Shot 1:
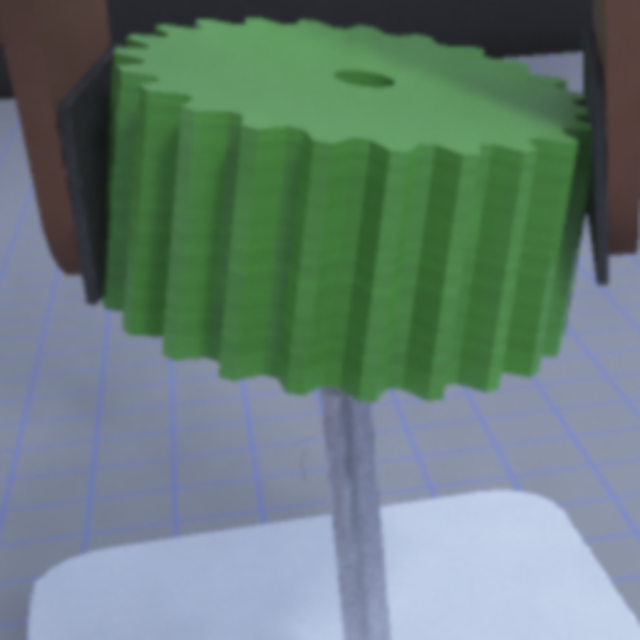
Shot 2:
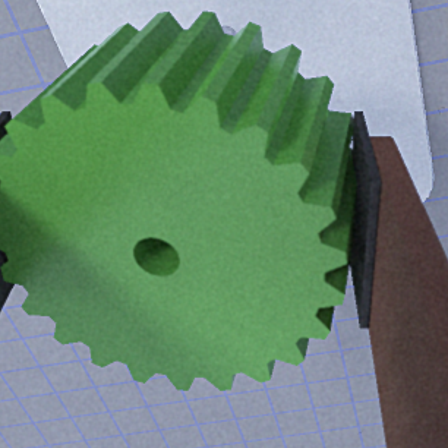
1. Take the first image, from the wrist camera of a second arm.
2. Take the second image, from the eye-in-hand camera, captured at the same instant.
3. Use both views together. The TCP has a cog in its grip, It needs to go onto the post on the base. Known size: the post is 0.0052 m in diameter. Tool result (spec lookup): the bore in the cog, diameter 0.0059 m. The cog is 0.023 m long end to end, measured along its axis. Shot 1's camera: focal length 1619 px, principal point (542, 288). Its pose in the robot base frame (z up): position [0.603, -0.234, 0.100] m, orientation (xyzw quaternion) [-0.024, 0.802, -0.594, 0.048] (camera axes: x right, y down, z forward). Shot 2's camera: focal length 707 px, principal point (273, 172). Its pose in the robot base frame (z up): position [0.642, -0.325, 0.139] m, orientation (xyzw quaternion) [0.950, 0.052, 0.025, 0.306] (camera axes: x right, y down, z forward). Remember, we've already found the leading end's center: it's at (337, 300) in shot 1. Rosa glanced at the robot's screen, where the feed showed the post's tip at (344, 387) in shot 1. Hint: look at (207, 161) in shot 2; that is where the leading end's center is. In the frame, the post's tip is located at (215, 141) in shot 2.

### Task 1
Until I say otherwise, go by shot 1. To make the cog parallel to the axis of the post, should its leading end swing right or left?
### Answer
right
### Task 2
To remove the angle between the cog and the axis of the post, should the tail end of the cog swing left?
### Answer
yes
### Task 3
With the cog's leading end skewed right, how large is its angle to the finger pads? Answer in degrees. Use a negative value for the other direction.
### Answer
-11
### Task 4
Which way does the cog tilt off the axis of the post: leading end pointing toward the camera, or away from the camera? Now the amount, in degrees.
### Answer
away, 6 degrees
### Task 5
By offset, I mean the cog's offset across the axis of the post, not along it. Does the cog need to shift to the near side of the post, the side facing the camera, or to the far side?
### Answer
far
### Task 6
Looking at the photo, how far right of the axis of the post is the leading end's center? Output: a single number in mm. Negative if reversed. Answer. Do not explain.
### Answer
0.0
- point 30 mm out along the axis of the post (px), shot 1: (319, 102)
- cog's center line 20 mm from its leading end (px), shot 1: (360, 109)
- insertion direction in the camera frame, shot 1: [0.05, 0.96, 0.29]
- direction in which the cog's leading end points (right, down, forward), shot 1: [-0.16, 0.92, 0.35]
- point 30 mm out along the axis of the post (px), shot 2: (202, 269)
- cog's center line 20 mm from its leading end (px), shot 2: (164, 242)
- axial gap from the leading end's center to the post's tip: 10.4 mm
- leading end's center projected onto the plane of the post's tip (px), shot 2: (211, 124)
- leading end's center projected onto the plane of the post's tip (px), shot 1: (346, 398)
